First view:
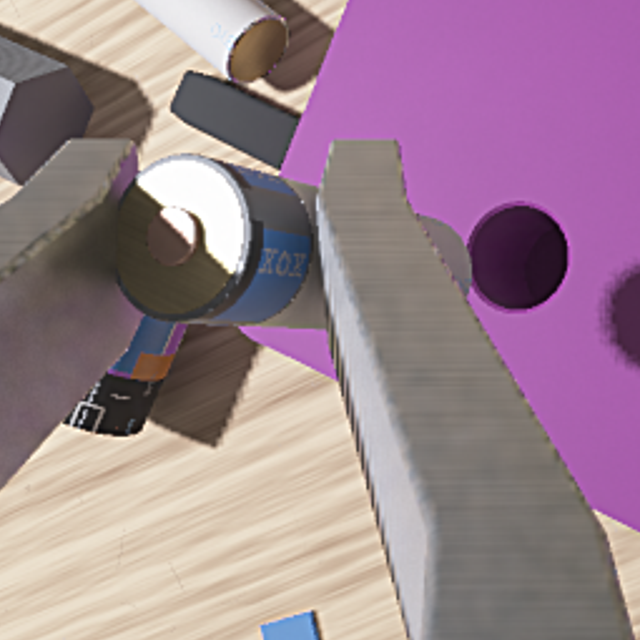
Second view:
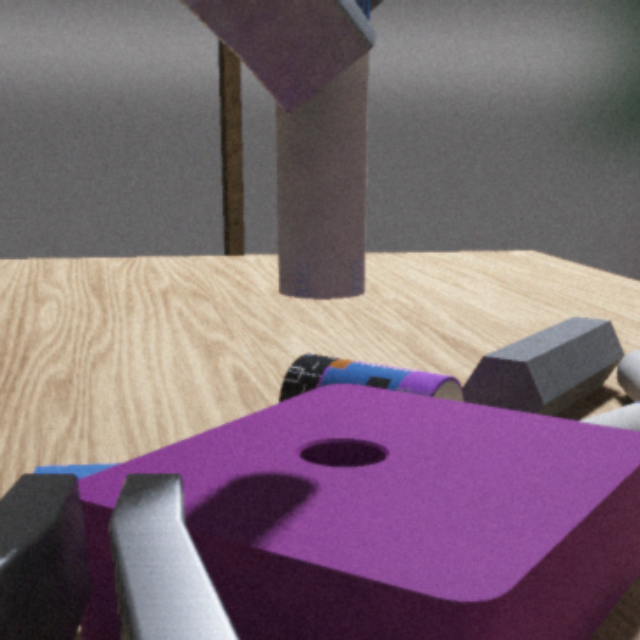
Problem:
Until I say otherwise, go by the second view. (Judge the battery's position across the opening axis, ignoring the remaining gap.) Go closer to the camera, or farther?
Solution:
Closer.
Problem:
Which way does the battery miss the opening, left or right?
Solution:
left
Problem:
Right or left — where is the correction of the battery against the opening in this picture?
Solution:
Right
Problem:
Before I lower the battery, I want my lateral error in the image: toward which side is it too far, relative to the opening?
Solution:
The left.
